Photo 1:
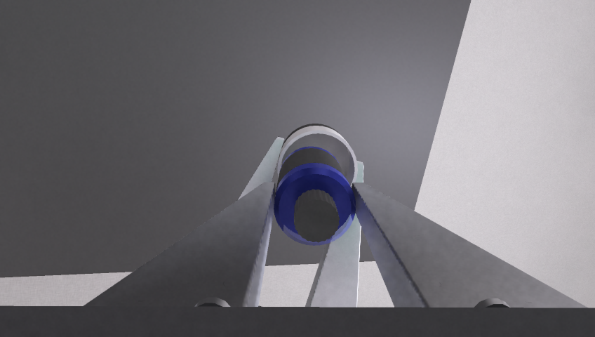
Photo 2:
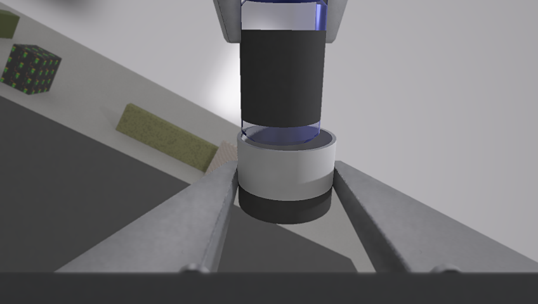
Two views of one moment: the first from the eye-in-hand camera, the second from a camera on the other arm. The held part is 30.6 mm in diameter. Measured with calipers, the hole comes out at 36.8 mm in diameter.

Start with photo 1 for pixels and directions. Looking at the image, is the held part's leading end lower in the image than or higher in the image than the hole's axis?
lower
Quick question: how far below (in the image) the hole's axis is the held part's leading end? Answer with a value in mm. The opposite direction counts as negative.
3
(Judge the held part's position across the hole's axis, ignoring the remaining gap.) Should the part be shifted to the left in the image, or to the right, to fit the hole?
It should be shifted to the right.
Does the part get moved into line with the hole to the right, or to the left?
right
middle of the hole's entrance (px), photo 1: (317, 170)
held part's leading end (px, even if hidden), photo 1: (310, 176)
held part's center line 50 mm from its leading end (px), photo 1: (315, 210)
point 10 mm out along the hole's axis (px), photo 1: (318, 175)
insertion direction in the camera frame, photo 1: [0.00, -0.23, 0.97]
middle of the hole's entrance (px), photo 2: (286, 135)
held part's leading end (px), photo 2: (280, 134)
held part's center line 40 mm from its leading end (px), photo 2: (282, 26)
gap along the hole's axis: 1 mm
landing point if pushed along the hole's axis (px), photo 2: (280, 138)
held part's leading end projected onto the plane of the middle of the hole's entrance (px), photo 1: (310, 175)
